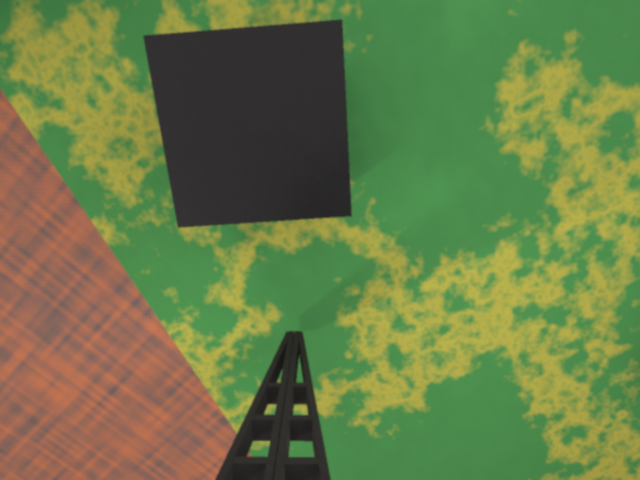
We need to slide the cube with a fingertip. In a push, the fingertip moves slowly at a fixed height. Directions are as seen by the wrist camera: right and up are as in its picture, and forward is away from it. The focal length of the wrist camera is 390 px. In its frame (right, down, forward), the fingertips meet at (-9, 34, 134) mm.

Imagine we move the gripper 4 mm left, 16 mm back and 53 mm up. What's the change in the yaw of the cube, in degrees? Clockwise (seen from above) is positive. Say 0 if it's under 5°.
0

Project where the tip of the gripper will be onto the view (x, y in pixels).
(277, 177)

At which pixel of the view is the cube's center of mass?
(266, 129)

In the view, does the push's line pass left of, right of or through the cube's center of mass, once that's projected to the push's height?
Through it
